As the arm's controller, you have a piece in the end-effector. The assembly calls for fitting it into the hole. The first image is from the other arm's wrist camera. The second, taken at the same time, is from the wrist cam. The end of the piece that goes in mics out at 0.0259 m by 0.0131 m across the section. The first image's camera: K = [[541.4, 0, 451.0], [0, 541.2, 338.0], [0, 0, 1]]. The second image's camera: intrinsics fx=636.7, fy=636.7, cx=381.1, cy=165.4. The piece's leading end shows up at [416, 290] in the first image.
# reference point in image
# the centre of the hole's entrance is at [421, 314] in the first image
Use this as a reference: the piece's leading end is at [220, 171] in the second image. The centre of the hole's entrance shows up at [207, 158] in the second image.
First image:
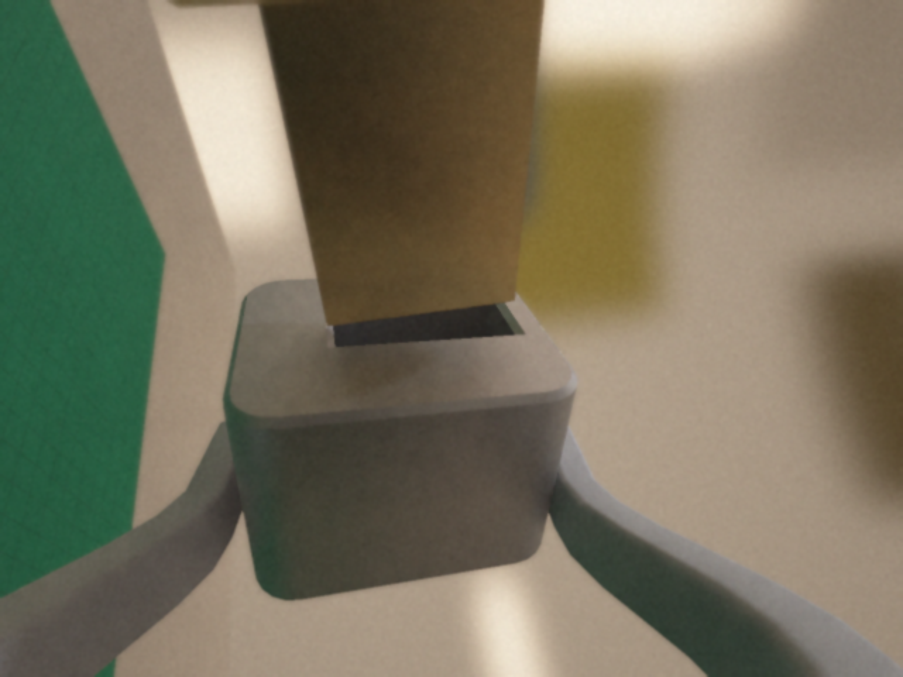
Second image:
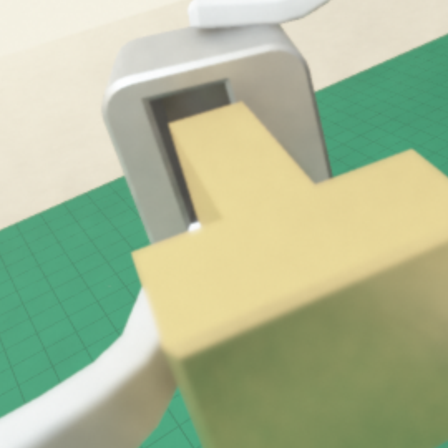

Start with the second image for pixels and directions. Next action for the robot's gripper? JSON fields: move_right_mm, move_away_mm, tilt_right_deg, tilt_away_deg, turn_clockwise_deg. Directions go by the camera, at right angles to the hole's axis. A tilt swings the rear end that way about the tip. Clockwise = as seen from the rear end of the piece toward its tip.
{"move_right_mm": -2.0, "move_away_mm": -1.0, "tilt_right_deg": -12, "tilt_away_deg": -5, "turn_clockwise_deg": -1}
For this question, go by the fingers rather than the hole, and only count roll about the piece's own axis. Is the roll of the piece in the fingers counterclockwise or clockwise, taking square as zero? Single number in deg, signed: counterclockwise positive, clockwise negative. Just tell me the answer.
+8
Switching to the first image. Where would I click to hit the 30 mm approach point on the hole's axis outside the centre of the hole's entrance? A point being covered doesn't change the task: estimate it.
[429, 104]
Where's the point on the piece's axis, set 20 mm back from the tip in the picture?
[408, 160]
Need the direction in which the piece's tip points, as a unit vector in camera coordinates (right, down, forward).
[0.00, 0.73, 0.68]
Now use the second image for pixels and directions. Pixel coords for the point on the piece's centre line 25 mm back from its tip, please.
[266, 242]
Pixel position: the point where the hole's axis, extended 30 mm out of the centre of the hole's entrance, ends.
[217, 234]
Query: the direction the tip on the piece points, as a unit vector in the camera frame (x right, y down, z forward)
[-0.48, -0.43, 0.76]
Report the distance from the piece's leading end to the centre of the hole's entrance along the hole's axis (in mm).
5.0
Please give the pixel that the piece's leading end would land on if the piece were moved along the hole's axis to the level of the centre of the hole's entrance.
[219, 161]
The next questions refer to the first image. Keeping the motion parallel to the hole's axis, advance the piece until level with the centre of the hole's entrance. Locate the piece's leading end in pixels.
[415, 320]
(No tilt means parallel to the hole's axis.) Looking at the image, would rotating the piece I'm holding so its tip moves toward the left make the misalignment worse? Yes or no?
No
